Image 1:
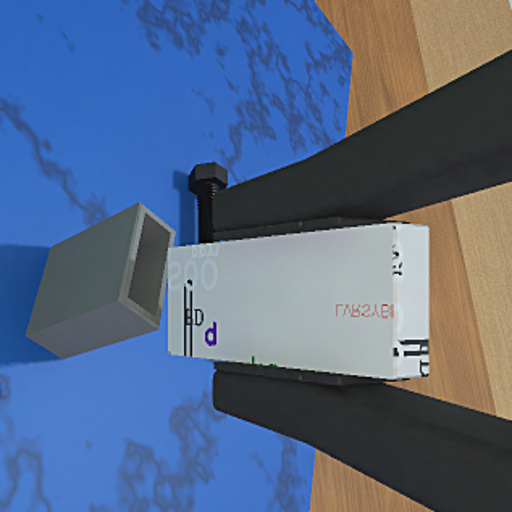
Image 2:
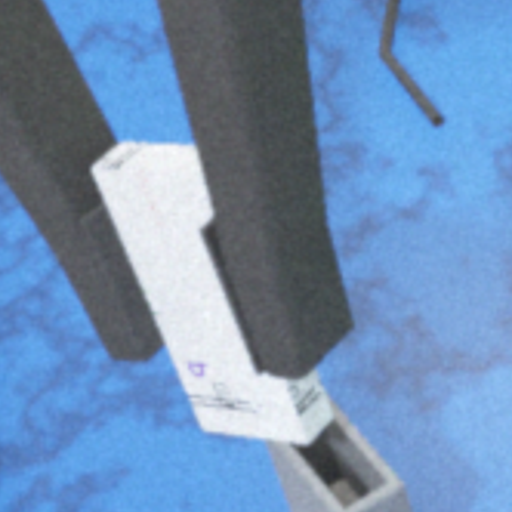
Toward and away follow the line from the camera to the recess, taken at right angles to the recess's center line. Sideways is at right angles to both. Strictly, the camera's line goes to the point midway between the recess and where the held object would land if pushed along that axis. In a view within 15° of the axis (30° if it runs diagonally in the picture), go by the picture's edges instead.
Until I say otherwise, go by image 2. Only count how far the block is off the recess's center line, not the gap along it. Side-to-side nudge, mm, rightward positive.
6.9 mm
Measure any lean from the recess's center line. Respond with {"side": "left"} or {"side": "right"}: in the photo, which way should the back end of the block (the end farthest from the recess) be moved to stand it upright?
{"side": "right"}
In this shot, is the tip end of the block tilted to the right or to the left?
It's tilted to the right.
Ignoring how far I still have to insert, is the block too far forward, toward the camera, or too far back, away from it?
It's too far back.
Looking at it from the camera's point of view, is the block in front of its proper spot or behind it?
behind
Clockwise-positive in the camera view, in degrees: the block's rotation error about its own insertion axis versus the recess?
-29°
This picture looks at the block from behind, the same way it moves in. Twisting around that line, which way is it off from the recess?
Counterclockwise.
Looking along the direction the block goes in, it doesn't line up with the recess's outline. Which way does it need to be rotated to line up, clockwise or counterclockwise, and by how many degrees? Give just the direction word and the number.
clockwise 29
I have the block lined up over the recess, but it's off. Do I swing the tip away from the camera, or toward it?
Away from the camera.
